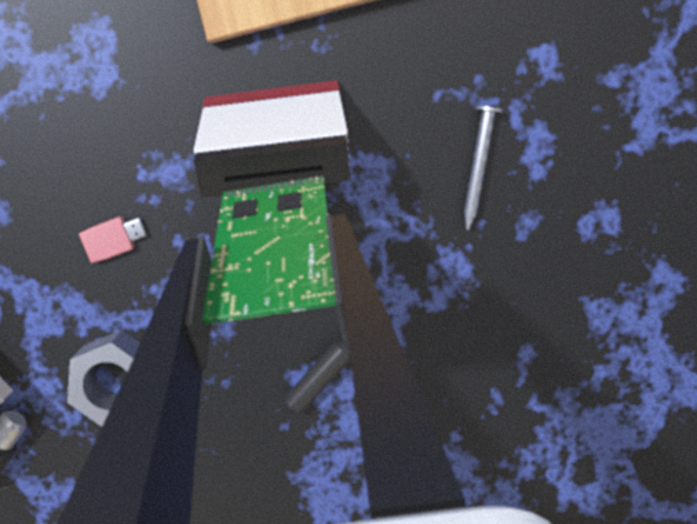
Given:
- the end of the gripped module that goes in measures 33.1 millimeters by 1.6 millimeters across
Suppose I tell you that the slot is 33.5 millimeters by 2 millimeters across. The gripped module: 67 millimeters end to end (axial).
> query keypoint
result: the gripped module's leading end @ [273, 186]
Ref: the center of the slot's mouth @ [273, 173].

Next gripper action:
Turn the gripped module 3° clockwise, as seen from its rear end. Then push it straight in.
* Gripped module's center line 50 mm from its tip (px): [270, 273]
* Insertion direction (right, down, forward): [-0.01, -0.52, 0.85]
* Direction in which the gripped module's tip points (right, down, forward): [0.01, -0.50, 0.87]
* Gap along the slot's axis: 0.0087 m
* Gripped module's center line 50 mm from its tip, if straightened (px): [272, 277]
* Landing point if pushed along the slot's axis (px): [273, 173]
